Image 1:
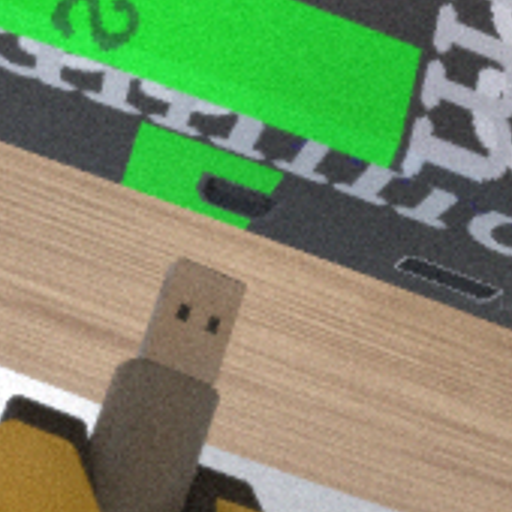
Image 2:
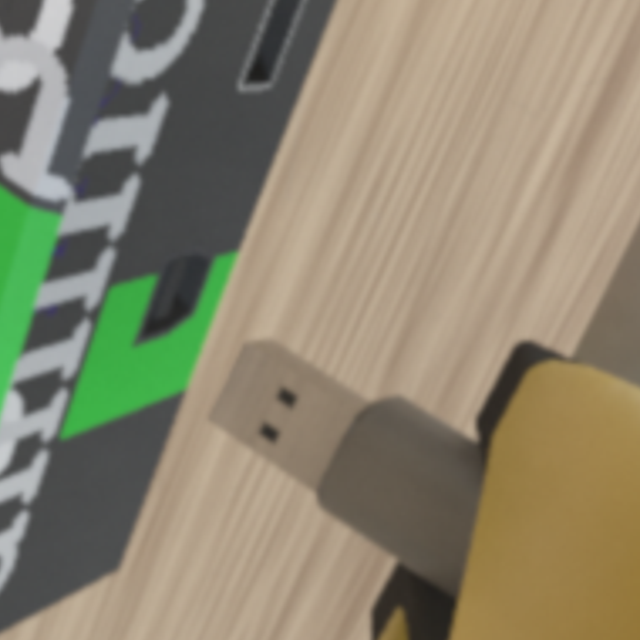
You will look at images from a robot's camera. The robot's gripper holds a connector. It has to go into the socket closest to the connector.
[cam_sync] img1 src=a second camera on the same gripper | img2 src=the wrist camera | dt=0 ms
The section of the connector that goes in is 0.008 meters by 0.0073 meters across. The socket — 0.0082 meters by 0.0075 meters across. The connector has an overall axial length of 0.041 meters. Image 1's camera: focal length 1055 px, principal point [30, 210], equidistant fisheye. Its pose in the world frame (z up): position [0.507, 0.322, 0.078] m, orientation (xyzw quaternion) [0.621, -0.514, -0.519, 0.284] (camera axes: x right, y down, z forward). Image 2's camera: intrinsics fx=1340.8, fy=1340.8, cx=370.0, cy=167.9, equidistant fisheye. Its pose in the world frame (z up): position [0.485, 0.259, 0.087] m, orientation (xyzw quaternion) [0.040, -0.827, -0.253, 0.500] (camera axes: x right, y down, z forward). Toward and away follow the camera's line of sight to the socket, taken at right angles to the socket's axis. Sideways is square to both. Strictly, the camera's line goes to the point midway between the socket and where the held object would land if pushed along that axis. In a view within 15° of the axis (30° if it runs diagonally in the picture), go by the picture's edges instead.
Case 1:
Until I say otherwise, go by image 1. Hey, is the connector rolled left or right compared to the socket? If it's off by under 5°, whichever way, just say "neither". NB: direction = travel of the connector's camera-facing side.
right
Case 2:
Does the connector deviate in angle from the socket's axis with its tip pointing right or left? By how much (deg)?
0°
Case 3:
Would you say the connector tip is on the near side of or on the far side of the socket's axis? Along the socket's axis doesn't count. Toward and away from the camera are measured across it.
near side
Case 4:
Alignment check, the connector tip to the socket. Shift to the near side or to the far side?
far side
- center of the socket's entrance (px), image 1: [237, 199]
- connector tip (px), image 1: [203, 276]
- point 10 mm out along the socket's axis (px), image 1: [211, 277]
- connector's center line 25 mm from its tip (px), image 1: [128, 492]
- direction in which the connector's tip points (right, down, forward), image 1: [0.35, -0.89, 0.30]
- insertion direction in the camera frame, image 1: [0.35, -0.89, 0.30]
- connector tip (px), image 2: [246, 376]
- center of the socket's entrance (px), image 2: [177, 292]
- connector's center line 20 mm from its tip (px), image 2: [433, 498]
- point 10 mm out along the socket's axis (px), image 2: [261, 347]
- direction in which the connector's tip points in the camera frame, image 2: [-0.81, -0.46, 0.37]
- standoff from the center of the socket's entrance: 11.4 mm
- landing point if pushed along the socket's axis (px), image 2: [150, 311]
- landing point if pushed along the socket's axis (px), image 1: [233, 185]
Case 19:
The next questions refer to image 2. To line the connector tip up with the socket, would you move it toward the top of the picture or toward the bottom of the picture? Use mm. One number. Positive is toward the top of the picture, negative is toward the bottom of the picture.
+2.8
